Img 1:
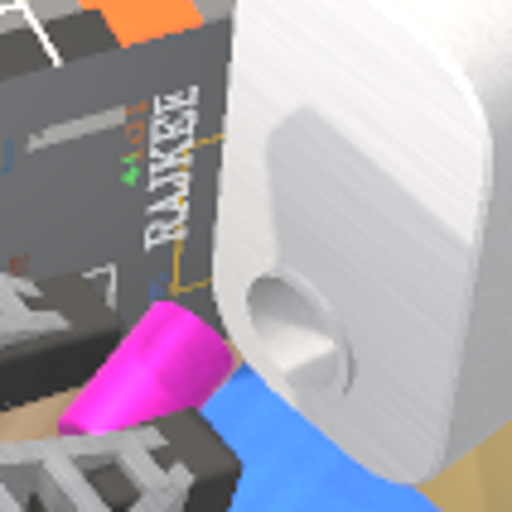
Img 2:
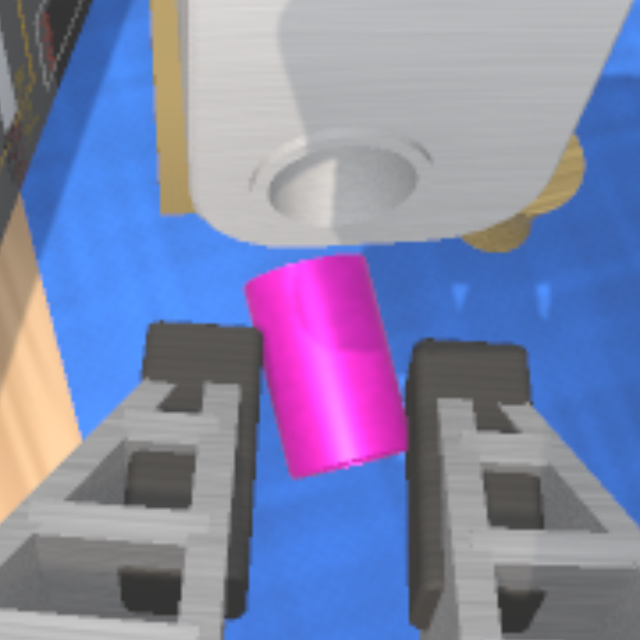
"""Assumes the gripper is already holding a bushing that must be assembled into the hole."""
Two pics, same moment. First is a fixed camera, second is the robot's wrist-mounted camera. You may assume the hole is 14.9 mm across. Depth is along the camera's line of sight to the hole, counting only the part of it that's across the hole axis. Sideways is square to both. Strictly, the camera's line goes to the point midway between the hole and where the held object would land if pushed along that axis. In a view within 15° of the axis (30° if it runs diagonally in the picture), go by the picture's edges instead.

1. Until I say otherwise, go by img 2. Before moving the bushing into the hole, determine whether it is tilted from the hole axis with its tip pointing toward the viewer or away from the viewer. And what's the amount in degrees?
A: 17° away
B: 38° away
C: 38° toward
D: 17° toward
D
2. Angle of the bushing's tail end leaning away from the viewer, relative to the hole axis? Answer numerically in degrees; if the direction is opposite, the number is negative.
17
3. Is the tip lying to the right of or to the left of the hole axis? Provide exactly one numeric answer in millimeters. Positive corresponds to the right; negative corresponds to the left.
-4.7
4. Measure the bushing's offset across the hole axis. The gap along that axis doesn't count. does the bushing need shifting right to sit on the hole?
yes
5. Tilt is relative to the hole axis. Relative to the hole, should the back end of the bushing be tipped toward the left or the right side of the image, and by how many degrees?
Toward the left side, 7 degrees
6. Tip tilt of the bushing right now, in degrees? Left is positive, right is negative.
+7°
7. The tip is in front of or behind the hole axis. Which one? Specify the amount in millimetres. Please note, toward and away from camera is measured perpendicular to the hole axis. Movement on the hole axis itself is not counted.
3.7 mm in front
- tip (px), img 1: [194, 335]
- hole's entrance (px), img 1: [292, 332]
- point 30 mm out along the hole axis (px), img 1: [96, 467]
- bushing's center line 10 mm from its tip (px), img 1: [140, 401]
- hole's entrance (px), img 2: [342, 187]
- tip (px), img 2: [304, 273]
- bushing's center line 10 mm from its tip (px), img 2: [331, 378]
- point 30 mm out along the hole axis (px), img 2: [382, 477]
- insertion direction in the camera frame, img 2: [-0.09, -0.91, 0.40]
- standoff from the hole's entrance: 10.8 mm
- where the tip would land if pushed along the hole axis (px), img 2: [292, 174]
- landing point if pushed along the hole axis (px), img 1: [262, 289]
